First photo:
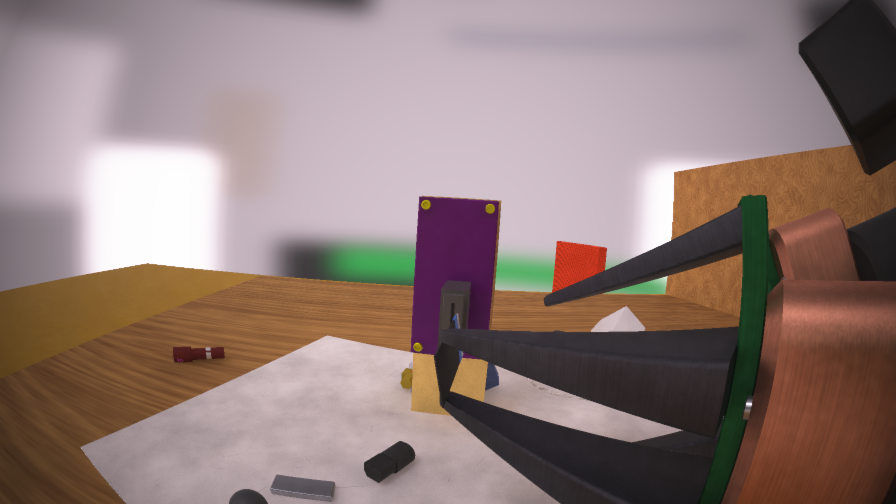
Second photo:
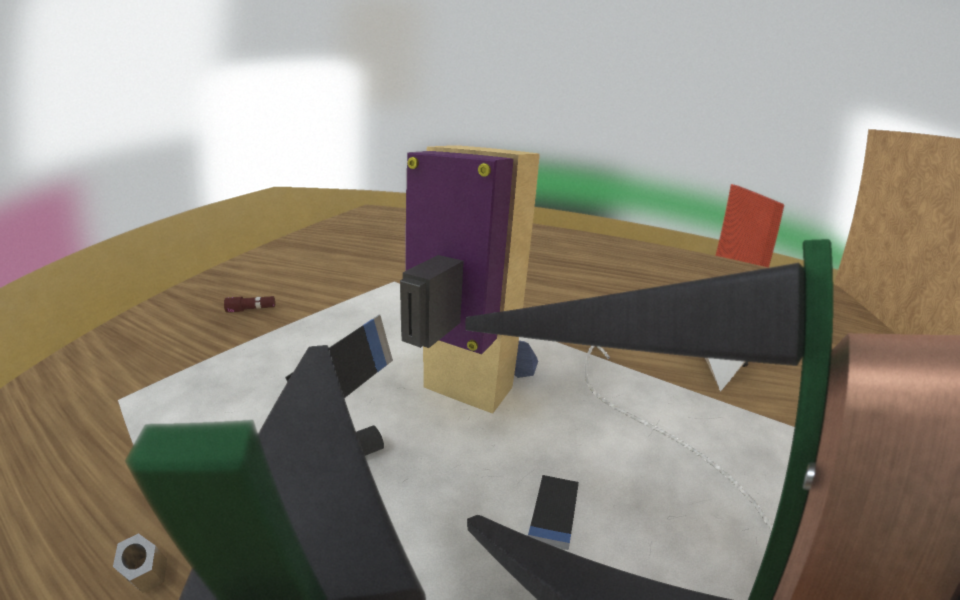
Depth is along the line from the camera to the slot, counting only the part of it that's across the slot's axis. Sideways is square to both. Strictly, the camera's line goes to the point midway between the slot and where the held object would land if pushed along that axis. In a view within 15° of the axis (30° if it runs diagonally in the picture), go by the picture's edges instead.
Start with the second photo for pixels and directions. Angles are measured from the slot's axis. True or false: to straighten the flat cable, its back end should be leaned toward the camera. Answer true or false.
true
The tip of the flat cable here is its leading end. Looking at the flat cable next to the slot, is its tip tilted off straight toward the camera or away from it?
Its tip is tilted off toward the camera.
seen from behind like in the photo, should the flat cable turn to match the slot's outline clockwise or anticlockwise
clockwise
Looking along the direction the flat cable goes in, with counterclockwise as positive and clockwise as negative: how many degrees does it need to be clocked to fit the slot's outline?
-10.3°
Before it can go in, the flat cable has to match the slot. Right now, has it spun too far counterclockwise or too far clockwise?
counterclockwise
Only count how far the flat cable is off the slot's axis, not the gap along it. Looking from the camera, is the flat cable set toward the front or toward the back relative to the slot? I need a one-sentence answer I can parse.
It is set toward the front.
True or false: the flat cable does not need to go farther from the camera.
False
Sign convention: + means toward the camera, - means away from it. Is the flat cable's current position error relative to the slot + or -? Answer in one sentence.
The error is +.
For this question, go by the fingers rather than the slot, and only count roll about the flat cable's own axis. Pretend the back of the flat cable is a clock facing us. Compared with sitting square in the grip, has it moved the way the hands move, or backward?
It has moved backward, 5.6°.
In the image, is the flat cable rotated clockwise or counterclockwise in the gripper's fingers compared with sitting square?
counterclockwise
